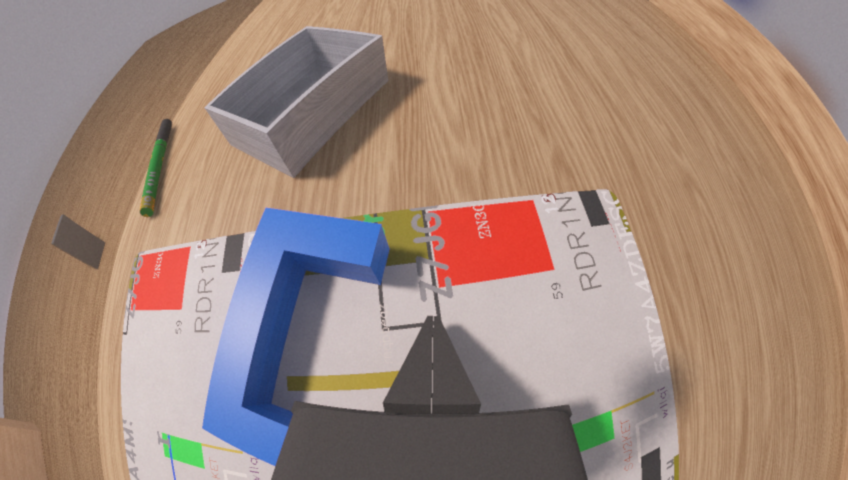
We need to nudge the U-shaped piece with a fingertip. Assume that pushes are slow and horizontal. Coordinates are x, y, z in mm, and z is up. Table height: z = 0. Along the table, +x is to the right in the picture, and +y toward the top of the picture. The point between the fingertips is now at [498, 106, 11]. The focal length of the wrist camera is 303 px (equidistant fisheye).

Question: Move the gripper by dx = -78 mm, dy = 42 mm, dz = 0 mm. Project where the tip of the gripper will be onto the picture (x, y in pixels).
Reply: [306, 255]

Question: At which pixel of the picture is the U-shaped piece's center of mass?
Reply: [280, 334]

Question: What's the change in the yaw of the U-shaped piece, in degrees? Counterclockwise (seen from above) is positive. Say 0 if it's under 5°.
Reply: 14

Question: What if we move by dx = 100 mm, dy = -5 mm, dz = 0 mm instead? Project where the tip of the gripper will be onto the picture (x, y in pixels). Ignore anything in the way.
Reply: [599, 325]

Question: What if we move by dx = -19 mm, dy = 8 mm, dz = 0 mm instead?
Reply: [398, 312]
